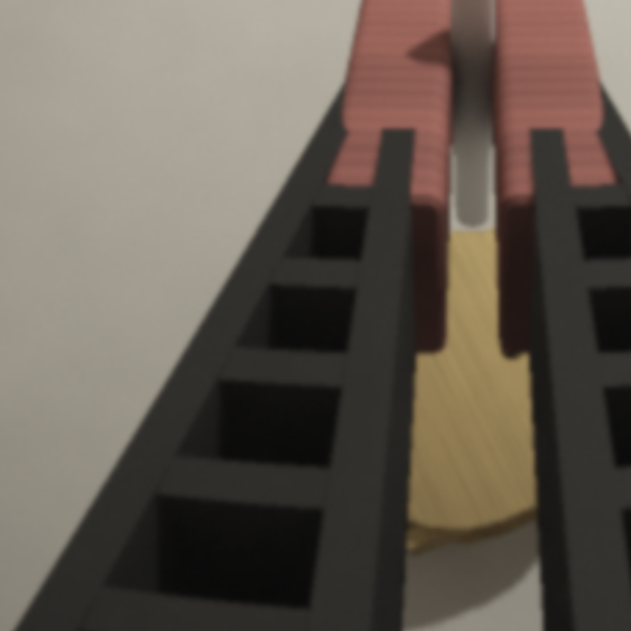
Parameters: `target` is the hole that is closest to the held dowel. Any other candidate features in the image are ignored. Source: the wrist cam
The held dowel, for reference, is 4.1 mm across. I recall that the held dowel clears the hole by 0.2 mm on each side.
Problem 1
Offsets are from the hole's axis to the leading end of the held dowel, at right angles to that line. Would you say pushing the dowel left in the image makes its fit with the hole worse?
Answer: Yes
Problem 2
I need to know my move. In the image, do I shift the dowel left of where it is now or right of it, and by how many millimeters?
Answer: Right of it, 6.3 mm
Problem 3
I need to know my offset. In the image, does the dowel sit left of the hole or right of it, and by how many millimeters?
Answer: Left of it, 6.3 mm
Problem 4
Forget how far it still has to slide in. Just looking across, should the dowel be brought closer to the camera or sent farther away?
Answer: farther away
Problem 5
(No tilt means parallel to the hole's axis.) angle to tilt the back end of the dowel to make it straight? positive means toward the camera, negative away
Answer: +3.4°
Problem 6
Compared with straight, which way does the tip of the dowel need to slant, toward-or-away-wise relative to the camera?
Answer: Away from the camera
